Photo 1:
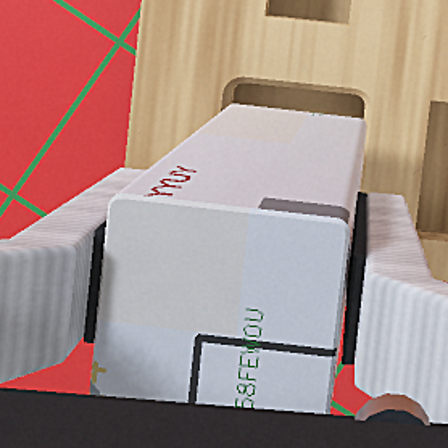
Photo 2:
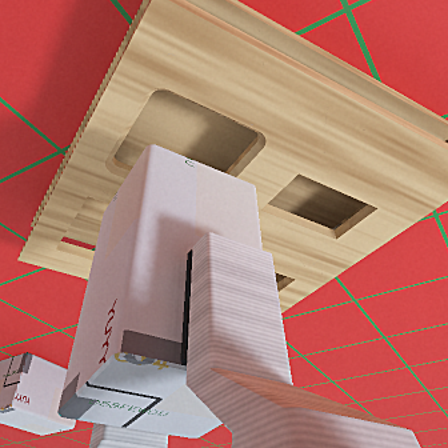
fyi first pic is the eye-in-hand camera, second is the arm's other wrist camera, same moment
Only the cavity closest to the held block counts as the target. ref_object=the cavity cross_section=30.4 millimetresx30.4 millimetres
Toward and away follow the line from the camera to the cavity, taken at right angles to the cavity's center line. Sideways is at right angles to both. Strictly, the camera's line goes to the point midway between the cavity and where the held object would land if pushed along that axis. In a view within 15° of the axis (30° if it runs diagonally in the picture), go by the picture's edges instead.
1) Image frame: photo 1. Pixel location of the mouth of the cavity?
[291, 156]
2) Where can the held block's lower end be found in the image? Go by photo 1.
[289, 180]
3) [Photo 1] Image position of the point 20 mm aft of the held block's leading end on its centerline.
[266, 227]
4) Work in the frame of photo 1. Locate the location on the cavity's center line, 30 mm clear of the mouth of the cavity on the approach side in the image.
[266, 216]
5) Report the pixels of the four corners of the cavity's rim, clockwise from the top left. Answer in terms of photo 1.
[231, 82], [366, 97], [351, 228], [217, 216]
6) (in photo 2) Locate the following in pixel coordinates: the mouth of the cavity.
[183, 154]
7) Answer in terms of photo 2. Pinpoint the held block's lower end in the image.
[177, 200]
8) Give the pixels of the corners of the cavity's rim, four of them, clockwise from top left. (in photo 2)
[155, 90], [263, 139], [205, 203], [108, 167]
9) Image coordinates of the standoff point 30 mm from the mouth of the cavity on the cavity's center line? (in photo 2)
[174, 252]
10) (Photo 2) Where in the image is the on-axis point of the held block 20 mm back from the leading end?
[172, 273]
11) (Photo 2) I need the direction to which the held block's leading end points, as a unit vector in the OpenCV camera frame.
[-0.02, -0.65, 0.76]
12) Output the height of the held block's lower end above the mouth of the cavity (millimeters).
14.4
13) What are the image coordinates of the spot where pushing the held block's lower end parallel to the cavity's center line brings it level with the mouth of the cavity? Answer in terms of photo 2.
[181, 158]
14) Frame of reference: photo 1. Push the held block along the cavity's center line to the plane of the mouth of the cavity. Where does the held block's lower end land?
[299, 155]
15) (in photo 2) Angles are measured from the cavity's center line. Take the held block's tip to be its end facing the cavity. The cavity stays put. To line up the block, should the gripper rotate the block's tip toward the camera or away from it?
Rotate the tip 2° toward the camera.
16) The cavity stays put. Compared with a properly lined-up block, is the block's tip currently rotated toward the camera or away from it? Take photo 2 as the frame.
The tip is rotated 2° away from the camera.
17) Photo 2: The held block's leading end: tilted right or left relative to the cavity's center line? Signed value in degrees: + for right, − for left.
-1
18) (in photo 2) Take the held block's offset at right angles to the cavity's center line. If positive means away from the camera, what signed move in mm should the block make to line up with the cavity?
-1.7 mm
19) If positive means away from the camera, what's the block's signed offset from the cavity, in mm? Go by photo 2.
+1.7 mm
